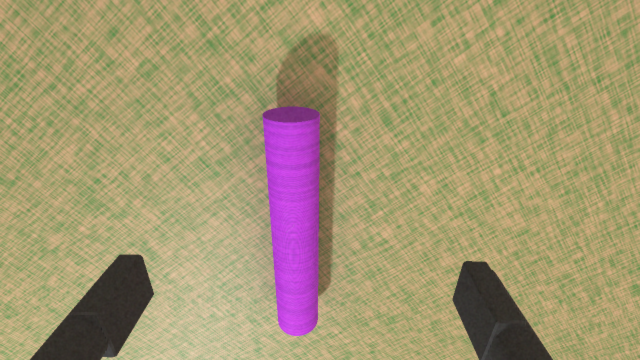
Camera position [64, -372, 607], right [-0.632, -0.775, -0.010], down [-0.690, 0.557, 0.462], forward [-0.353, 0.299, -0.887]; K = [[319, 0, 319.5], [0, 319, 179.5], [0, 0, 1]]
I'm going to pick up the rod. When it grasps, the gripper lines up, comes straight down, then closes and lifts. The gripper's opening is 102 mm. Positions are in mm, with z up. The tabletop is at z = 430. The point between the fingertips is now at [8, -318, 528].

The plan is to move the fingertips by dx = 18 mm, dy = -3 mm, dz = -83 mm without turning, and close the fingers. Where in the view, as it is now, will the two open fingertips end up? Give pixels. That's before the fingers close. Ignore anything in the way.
[200, 141] and [389, 144]

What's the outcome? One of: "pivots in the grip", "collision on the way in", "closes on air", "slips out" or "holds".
holds
